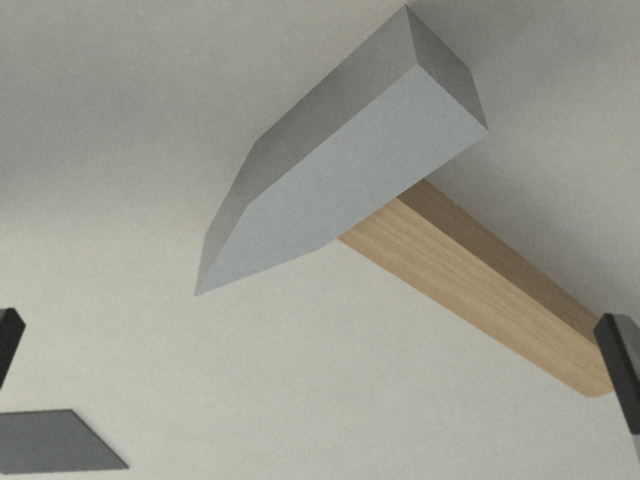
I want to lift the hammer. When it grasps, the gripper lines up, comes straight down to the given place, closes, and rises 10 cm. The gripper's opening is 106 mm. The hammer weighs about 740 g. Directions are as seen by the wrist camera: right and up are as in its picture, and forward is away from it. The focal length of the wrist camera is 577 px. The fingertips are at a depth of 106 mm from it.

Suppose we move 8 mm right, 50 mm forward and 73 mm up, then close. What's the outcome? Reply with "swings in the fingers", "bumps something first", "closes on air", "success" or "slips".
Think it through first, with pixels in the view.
Open fingertips: (145, 21) and (537, 27)
Their height above the table: 9 mm
Way in: clear.
The fingers overlap it by 22 mm from their tips.
They meet a corner or a slope.
That's too steep for friction to hold.
Answer: slips
